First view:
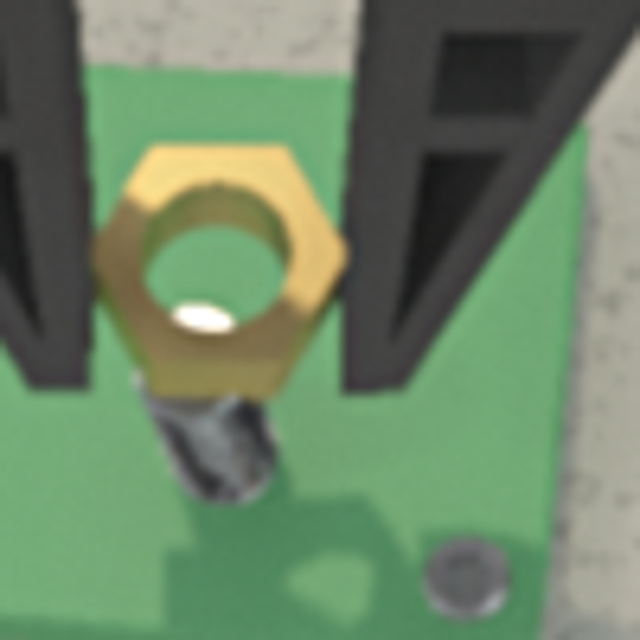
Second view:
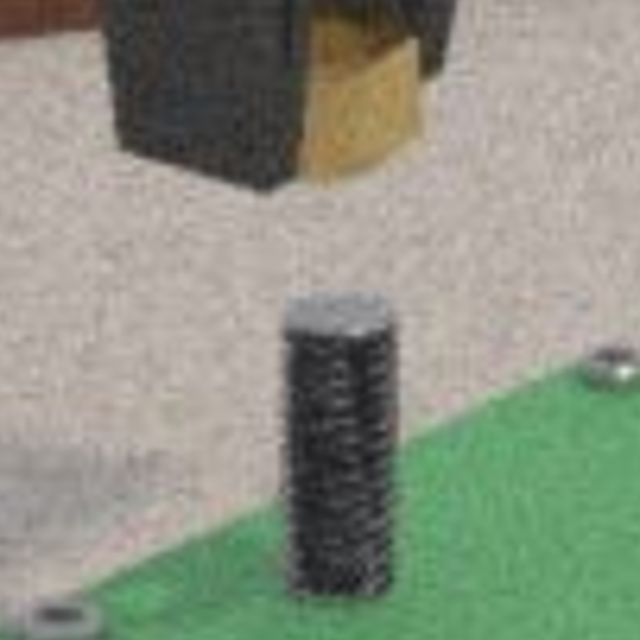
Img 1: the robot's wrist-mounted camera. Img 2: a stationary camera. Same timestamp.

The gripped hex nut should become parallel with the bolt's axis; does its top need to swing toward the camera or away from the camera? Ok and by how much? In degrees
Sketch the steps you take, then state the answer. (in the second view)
If it were straight, the gripped hex nut would be seen about 73° from end-on
It's seen about 69° from end-on
Its top leans 73 - 69 = 4° toward the camera, so its bottom points away from the camera
Final answer: away, 4°
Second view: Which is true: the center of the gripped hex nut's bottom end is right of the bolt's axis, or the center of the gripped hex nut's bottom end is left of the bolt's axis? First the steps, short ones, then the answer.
Bottom at (309, 146), bolt at (340, 311)
Gap along the axis ≈ 11.7 mm
Pushed straight on, it lands at (307, 323)
Its miss has a component of 32.4 px left
Scale that way ≈ 15.56 px/mm
Offset = 32.4 / 15.56 = 2.1 mm
Final answer: left
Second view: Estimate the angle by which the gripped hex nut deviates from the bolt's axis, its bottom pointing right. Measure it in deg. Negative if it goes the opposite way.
+6
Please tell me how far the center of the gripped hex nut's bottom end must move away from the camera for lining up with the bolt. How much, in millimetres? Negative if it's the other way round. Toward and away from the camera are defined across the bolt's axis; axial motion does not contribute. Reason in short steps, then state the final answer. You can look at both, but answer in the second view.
The second view: bottom at (309, 146), bolt at (340, 311)
The first view: bottom at (216, 296), bolt at (191, 362)
Let g be the gap along the axis, d the offset away from the second view's camera, and s the offset to the right in the second view
s ≈ -2.1 mm
In the second view it looks 10.3 mm out along the axis: 0.95 g + 0.31 d = 10.3
In the first view it looks 2.8 mm across the axis (right is positive): -0.98 d - 0.21 s = 2.8
Solving: g = 11.6 mm, d = -2.4 mm
Final answer: +2.4
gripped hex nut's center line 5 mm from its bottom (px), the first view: (216, 264)
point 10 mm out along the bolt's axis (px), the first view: (169, 301)
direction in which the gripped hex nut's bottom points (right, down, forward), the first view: [0.02, 0.17, 0.99]
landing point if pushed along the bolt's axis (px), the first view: (238, 368)
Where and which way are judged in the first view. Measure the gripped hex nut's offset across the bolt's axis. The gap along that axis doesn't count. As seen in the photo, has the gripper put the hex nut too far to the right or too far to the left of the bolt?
It has put it too far to the right.
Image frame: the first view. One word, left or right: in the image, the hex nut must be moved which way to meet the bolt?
left
